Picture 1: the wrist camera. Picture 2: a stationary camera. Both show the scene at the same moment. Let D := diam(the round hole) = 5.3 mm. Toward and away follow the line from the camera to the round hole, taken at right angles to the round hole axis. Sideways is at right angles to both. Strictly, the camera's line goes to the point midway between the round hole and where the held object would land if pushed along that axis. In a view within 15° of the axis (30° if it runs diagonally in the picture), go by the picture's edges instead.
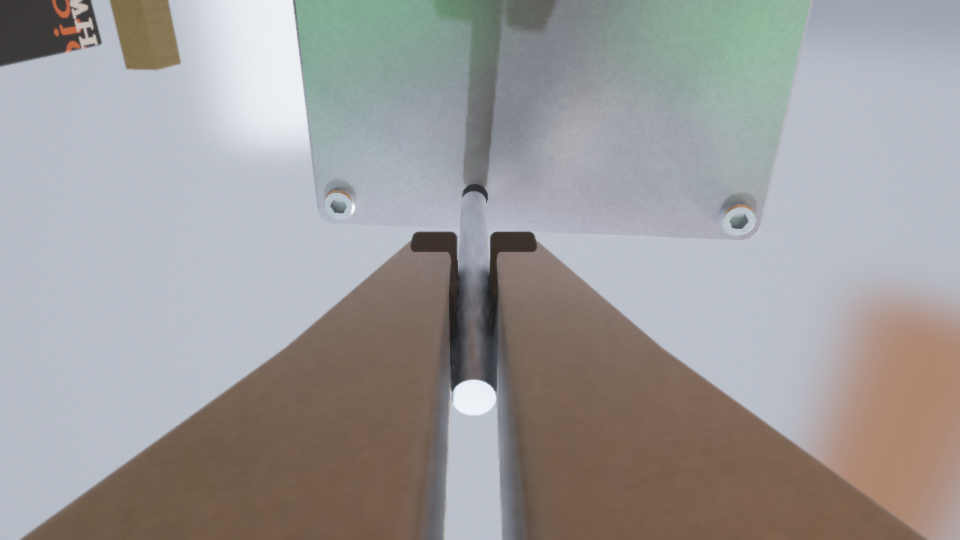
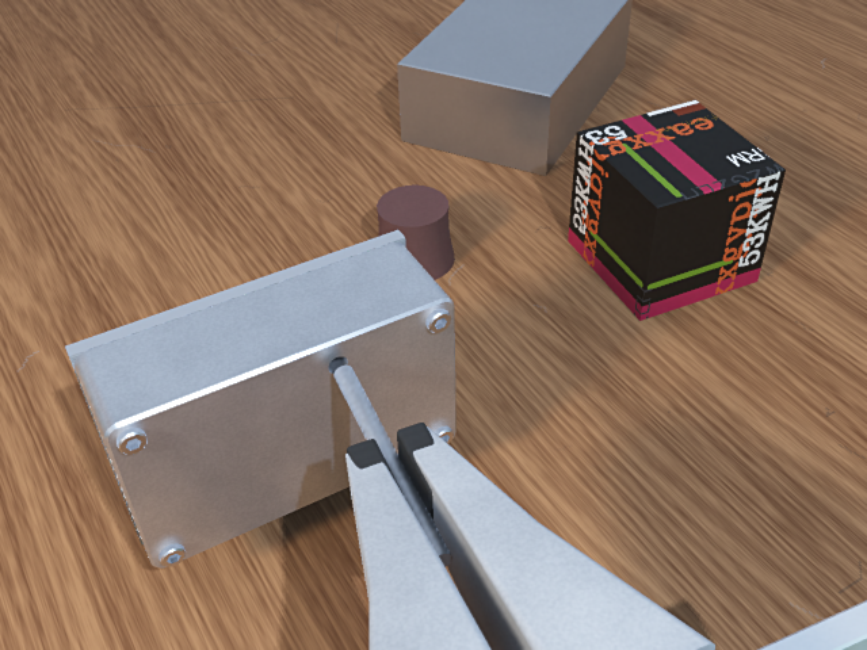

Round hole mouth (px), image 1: (475, 196)
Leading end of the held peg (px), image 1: (473, 203)
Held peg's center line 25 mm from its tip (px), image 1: (473, 259)
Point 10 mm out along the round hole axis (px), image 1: (469, 214)
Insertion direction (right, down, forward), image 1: [0.10, -0.45, 0.89]
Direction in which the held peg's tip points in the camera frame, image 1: [0.00, -0.46, 0.89]
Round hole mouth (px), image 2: (338, 365)
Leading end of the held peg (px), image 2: (343, 372)
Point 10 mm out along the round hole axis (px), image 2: (355, 390)
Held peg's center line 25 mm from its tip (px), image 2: (380, 443)
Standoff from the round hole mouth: 3.3 mm
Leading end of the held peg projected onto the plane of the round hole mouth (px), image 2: (337, 364)
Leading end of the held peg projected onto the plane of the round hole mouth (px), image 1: (475, 197)
